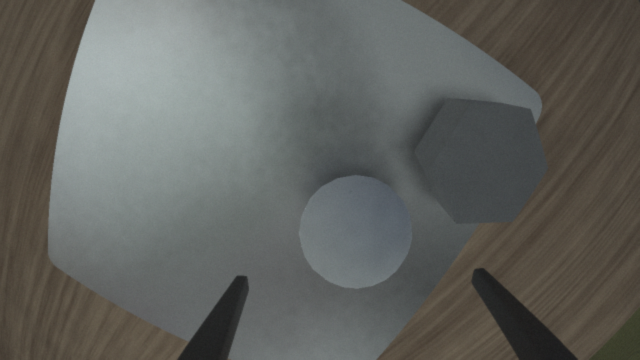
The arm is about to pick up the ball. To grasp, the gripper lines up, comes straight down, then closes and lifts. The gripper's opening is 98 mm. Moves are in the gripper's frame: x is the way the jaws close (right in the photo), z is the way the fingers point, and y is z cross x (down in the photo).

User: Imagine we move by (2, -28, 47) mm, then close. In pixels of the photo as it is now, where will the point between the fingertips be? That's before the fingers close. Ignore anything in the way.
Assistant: (360, 182)

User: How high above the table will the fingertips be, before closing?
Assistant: 41 mm

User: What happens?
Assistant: A finger catches its edge, and pushes it aside.

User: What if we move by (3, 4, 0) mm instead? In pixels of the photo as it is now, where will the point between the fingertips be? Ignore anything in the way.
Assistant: (371, 290)

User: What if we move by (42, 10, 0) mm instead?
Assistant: (455, 294)

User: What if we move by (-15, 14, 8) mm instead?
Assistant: (329, 297)

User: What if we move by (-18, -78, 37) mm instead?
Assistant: (318, 85)
